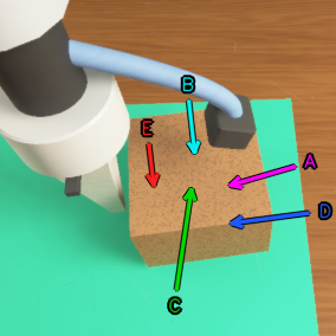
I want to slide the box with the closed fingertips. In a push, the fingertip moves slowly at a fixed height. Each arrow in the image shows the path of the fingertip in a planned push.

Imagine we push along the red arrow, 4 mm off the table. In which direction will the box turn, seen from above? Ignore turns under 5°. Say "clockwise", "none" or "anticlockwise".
anticlockwise

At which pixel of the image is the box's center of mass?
[199, 185]

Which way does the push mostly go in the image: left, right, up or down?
down

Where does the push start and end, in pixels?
From [149, 144] to [153, 184]
